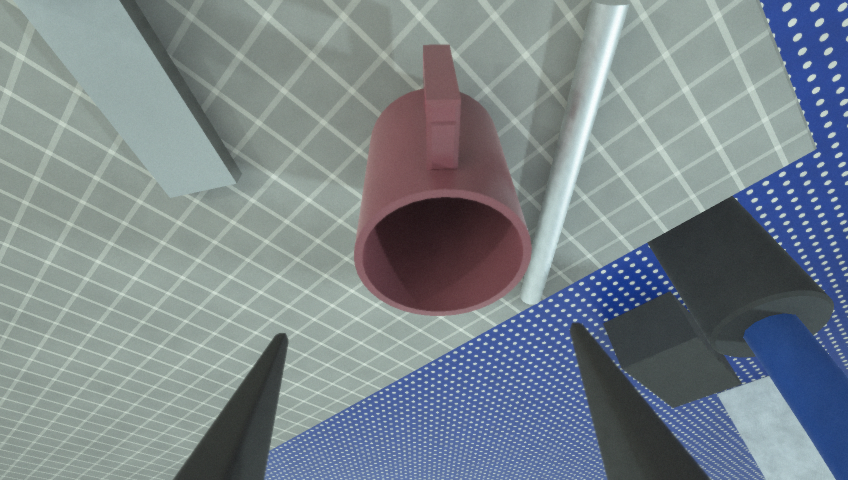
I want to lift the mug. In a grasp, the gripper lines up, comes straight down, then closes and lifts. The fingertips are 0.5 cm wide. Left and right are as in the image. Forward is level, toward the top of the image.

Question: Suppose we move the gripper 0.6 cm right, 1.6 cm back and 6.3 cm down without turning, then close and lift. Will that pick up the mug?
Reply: Yes

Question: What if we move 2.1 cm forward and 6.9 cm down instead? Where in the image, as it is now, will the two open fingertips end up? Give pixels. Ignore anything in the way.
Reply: [314, 156] and [533, 148]

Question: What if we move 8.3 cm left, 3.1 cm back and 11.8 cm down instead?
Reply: [197, 192] and [350, 187]
